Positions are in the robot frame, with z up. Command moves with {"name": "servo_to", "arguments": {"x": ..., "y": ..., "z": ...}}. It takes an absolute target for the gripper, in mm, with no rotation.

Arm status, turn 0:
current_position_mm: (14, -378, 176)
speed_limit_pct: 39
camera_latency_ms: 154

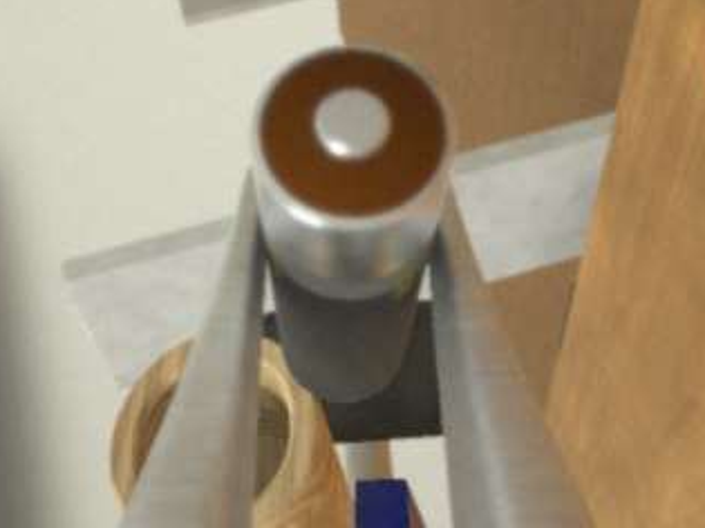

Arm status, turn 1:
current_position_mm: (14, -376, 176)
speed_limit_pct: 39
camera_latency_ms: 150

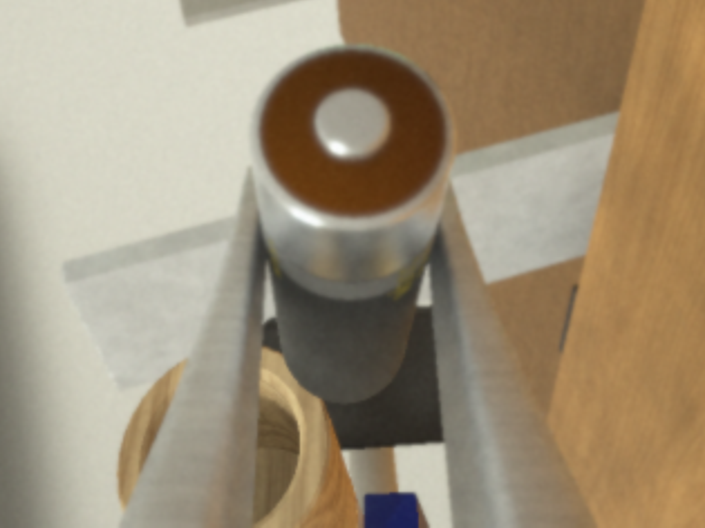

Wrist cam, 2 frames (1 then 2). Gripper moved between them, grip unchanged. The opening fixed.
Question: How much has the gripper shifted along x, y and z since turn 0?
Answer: (0, 2, 0)

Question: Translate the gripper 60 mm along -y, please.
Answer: {"name": "servo_to", "arguments": {"x": 14, "y": -436, "z": 176}}

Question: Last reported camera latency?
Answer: 150 ms
